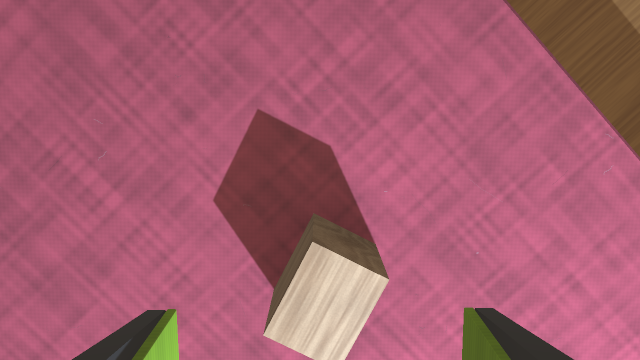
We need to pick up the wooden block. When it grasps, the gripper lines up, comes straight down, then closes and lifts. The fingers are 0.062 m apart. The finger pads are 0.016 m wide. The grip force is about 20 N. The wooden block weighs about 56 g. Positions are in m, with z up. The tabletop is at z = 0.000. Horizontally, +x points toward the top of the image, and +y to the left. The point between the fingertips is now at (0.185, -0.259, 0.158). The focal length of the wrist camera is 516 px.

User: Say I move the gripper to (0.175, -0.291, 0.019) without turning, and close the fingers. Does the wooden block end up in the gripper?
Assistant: No

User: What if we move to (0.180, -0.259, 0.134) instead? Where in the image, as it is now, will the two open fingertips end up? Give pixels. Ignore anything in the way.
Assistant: (204, 315) and (436, 314)

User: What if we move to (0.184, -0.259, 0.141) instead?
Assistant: (196, 314) and (443, 313)

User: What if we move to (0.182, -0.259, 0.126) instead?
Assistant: (209, 299) and (430, 298)

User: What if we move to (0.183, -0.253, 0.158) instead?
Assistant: (149, 351) and (431, 349)
